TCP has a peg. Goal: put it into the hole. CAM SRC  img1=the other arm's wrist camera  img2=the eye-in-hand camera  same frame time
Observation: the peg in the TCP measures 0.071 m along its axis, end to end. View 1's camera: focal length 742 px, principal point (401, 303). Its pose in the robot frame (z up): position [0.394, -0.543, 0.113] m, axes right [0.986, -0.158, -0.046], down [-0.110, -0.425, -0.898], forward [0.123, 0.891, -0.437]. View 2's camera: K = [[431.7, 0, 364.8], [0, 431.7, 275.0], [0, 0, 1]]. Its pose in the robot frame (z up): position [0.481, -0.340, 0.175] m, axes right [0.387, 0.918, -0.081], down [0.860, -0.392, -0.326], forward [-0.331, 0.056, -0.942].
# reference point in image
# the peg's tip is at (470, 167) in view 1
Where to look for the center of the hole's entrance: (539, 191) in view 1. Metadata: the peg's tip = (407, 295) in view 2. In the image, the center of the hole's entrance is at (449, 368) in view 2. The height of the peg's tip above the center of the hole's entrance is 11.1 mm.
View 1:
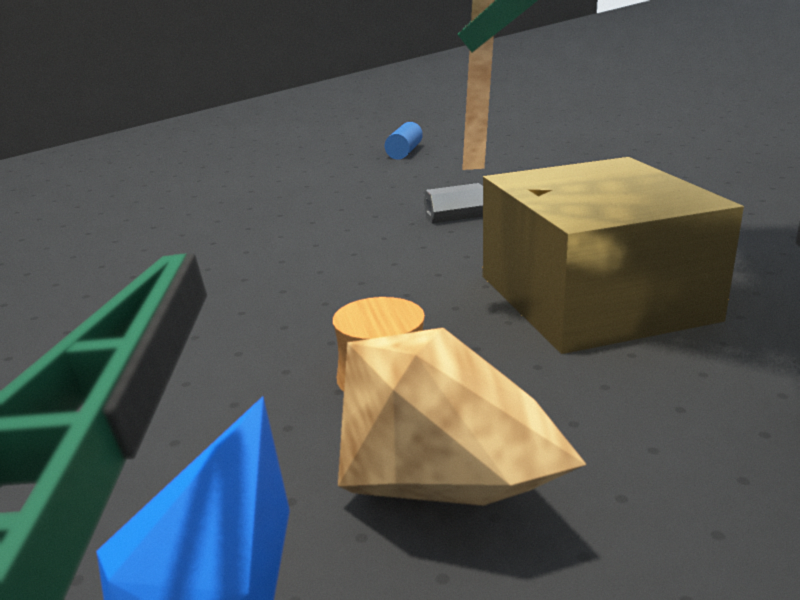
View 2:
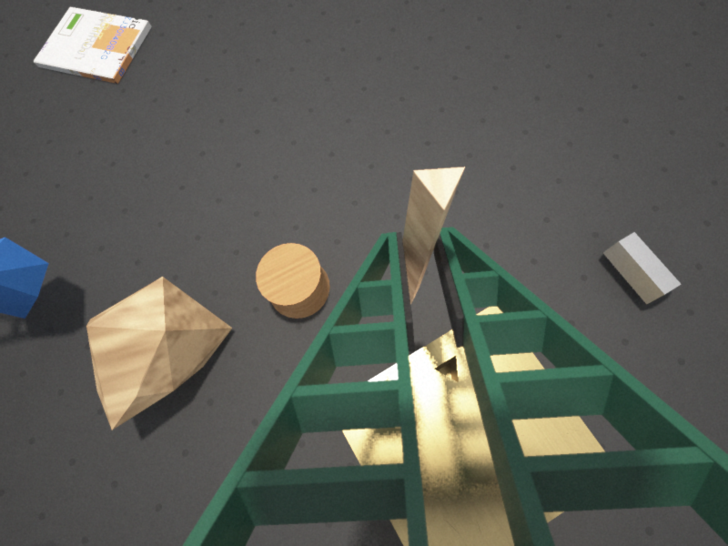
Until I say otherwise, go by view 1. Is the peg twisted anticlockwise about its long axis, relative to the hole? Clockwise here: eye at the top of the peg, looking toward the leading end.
No

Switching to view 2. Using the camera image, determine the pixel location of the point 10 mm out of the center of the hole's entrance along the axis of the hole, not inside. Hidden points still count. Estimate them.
(452, 364)

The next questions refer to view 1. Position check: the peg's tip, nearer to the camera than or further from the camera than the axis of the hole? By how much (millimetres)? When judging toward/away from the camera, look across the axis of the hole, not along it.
Nearer, 10.0 mm

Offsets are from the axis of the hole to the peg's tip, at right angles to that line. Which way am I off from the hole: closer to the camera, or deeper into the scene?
Closer to the camera.

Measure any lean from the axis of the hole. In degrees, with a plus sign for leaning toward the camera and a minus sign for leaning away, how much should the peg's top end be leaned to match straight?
+2.7°

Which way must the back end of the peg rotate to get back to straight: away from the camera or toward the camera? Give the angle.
Toward the camera, 2.7°

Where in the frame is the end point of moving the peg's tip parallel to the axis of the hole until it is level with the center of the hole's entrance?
(470, 201)

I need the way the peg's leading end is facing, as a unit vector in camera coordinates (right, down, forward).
[-0.03, 0.91, 0.40]

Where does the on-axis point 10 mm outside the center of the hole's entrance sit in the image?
(540, 161)

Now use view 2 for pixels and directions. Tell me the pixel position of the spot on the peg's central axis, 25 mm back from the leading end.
(414, 272)

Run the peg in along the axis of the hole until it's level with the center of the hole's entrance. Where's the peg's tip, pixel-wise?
(407, 305)

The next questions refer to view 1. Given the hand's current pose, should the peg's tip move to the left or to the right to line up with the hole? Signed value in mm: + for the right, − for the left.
21.8

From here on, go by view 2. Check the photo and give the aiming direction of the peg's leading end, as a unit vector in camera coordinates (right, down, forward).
[0.03, 0.27, 0.96]

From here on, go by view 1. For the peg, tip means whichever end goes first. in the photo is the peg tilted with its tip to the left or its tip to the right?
left

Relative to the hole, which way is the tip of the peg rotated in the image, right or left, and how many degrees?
Left, 3.8 degrees

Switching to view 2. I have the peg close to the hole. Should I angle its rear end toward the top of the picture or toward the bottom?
Top

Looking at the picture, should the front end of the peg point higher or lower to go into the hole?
lower
